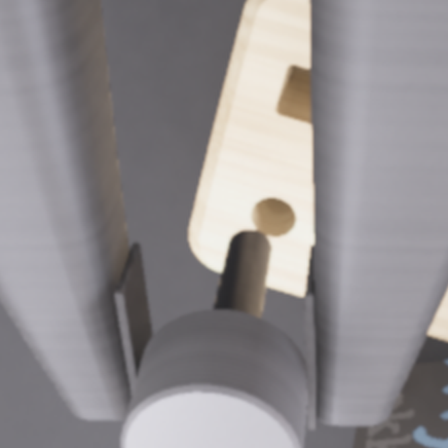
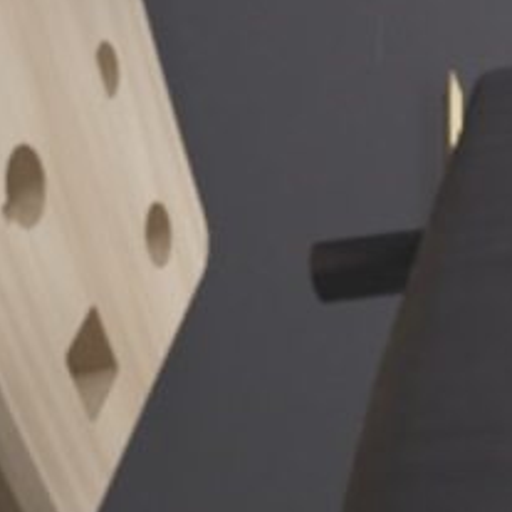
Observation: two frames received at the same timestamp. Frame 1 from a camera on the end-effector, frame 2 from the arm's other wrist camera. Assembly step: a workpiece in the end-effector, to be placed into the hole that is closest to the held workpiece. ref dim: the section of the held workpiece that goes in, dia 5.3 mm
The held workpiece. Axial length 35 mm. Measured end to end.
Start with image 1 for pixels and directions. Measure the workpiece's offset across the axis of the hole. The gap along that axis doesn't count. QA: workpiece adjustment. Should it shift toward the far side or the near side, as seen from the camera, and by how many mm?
Far side, 4.9 mm
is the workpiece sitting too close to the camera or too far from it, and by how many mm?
too close to the camera, 4.9 mm
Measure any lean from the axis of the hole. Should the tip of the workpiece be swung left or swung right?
It should be swung right.
